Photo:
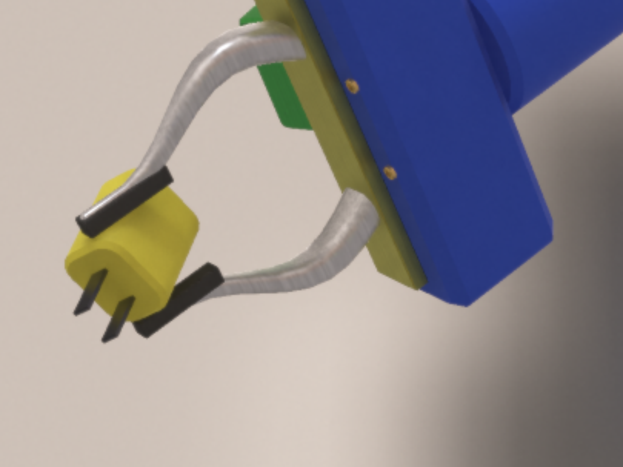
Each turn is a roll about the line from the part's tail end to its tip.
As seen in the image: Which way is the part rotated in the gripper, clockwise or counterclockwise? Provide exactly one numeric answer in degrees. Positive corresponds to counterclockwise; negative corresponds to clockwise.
16.5
